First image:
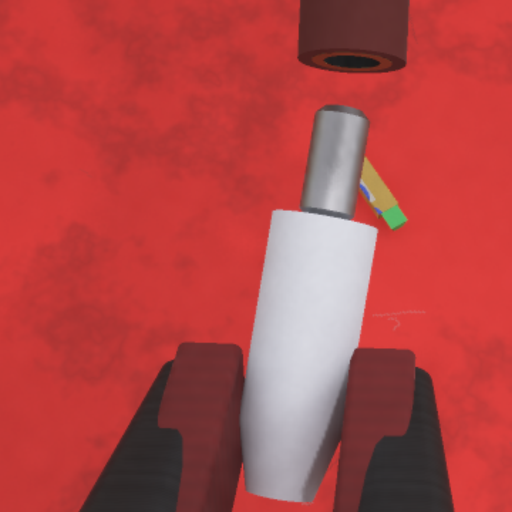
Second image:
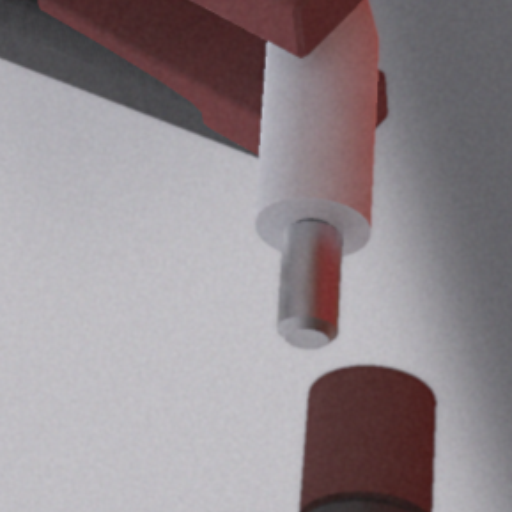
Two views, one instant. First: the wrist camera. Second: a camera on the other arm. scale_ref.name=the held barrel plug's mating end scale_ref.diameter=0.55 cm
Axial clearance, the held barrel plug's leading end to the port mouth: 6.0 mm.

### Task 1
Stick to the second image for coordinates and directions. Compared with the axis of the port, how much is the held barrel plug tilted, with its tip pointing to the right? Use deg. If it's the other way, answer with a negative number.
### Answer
1
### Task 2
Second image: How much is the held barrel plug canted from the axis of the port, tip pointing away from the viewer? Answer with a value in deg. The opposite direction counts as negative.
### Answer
7
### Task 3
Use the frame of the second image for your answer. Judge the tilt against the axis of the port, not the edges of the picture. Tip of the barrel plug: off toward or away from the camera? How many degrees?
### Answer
Away, 7°
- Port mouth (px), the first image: (352, 61)
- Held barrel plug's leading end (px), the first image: (344, 109)
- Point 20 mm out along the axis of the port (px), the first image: (343, 257)
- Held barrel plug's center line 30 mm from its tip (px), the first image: (293, 411)
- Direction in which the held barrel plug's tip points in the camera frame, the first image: [0.17, -0.99, -0.04]
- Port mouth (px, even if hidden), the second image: (372, 400)
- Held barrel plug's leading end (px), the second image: (307, 339)
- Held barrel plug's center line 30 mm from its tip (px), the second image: (323, 52)
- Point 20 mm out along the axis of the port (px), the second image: (382, 214)
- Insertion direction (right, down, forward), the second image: [-0.01, 0.90, -0.43]
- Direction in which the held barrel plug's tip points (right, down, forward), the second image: [-0.01, 0.95, -0.31]
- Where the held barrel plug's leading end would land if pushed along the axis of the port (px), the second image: (302, 397)
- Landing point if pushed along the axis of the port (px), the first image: (346, 47)
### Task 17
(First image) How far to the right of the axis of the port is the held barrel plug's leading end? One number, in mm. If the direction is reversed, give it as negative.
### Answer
-0.6
